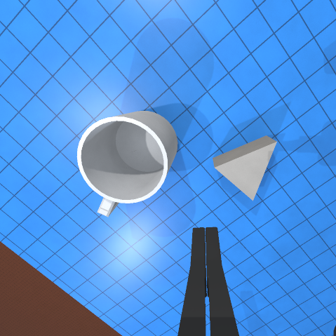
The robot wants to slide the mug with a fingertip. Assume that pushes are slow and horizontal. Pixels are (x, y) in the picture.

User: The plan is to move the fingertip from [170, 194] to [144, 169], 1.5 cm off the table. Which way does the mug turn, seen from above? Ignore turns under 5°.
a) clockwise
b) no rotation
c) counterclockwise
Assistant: a
